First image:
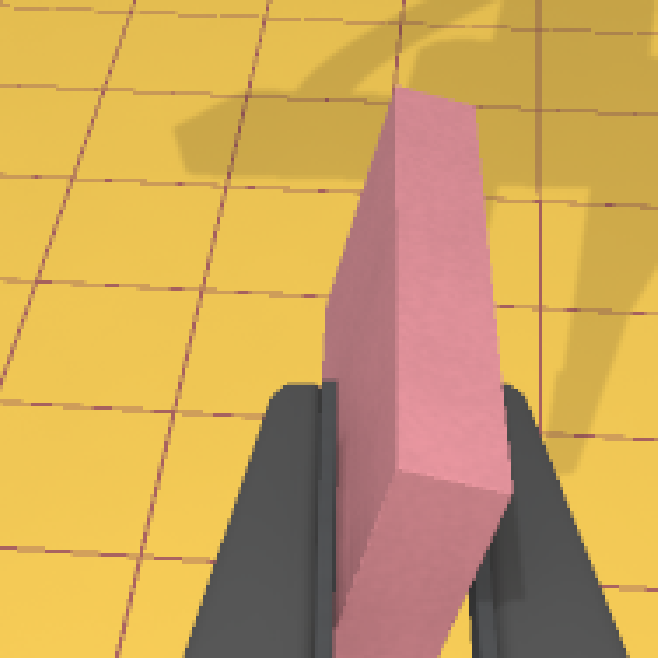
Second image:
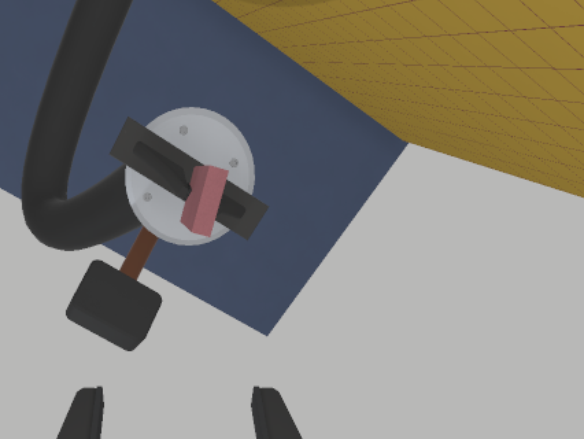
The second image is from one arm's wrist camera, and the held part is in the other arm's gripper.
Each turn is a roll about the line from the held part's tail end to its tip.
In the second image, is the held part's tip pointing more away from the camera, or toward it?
Toward
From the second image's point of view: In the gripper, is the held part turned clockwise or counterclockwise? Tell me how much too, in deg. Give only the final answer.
15 degrees counterclockwise
